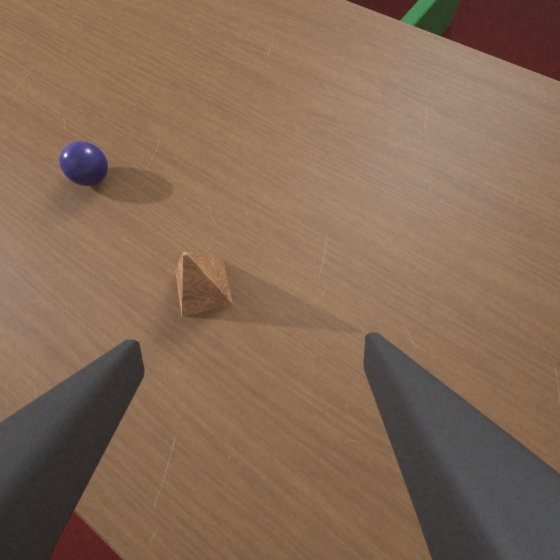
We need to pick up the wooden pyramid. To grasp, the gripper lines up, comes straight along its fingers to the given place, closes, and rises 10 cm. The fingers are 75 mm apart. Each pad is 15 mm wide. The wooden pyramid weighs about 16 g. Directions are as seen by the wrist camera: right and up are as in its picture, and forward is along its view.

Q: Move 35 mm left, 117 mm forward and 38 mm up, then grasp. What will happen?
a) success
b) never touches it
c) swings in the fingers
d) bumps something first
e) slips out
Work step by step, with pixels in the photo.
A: Open fingertips: (157, 261) and (269, 258)
Their height above the table: 34 mm
Way in: clear.
The fingers overlap it by 17 mm from their tips.
Width at the pads: 18 mm
Once gripped, the pads press on it about 20° from head-on.
Weight: about 16 g
Center of mass: (199, 279)
The pads can hold that.
Answer: a

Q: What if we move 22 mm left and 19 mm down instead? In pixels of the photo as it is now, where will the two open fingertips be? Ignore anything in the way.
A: (76, 411) and (298, 405)

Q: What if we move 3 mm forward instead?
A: (145, 355) and (362, 349)
